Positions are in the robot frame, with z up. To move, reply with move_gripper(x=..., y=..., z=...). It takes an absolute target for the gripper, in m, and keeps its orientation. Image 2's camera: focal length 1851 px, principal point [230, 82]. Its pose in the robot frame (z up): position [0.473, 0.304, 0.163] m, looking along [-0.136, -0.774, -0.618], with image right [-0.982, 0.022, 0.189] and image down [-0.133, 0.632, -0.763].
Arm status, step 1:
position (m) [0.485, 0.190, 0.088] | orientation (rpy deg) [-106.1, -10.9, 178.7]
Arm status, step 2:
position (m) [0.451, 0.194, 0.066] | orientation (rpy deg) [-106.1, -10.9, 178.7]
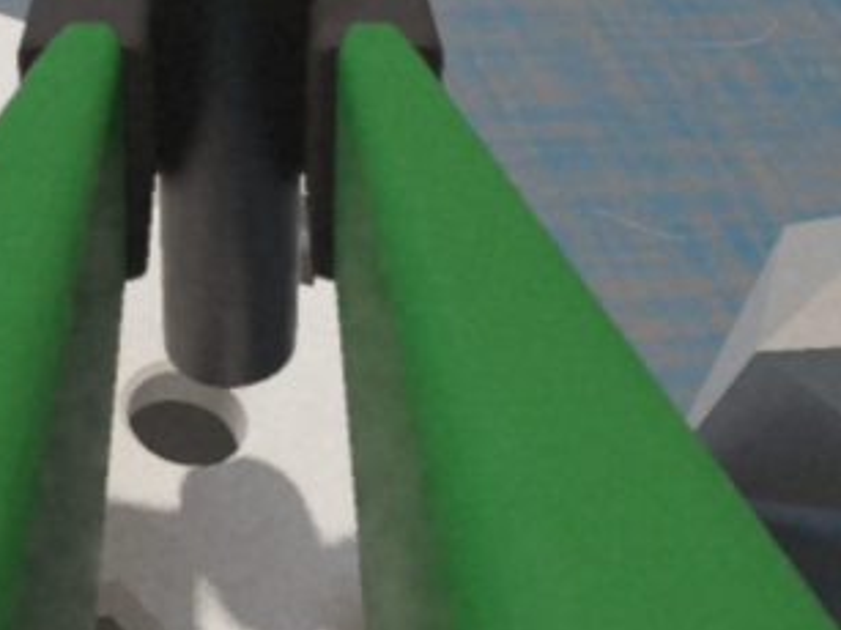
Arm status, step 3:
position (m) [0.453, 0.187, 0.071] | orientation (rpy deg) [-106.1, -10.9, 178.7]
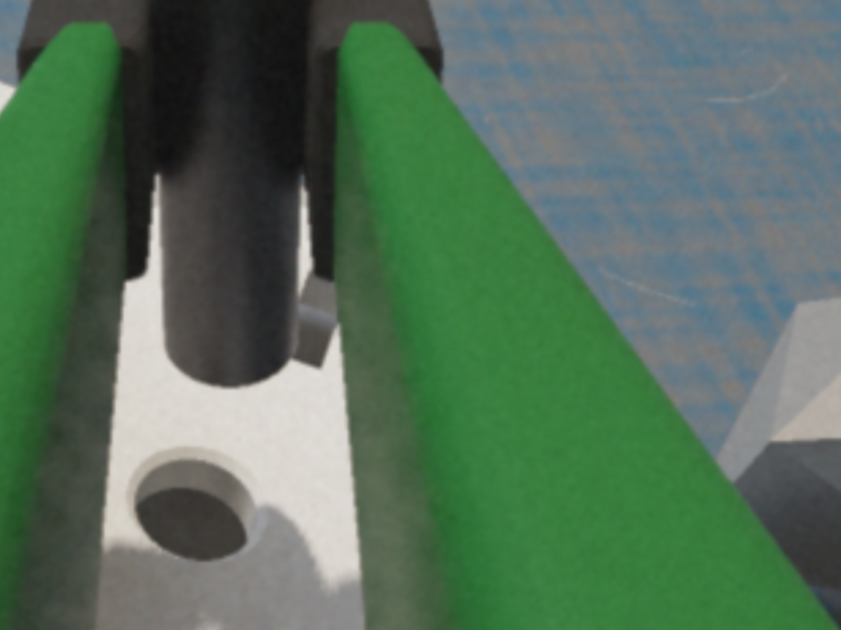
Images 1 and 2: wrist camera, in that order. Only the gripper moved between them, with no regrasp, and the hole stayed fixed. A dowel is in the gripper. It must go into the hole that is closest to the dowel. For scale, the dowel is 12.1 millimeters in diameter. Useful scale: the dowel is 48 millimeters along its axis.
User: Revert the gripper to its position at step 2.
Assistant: move_gripper(x=0.451, y=0.194, z=0.066)
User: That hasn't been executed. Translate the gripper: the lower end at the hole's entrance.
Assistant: move_gripper(x=0.452, y=0.187, z=0.049)
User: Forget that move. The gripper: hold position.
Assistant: move_gripper(x=0.453, y=0.187, z=0.071)
